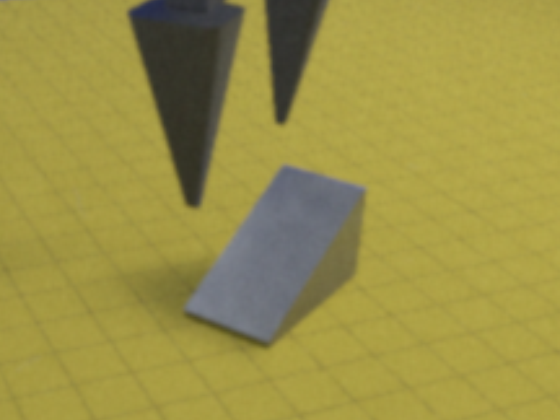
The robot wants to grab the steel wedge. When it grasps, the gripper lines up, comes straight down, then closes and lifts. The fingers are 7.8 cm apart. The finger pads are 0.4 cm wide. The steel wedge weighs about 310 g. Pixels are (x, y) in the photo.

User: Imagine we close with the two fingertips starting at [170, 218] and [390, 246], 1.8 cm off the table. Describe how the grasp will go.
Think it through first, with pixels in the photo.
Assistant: Way in: clear.
The fingers overlap it by 1.4 cm from their tips.
Width at the pads: 3.6 cm
Once gripped, the pads press on it about 20° from head-on.
Weight: about 310 g
Center of mass: [288, 255], 0.7 cm horizontally from the middle of where it's gripped
The pads can hold that.
Answer: It's held firmly, and lifts cleanly.
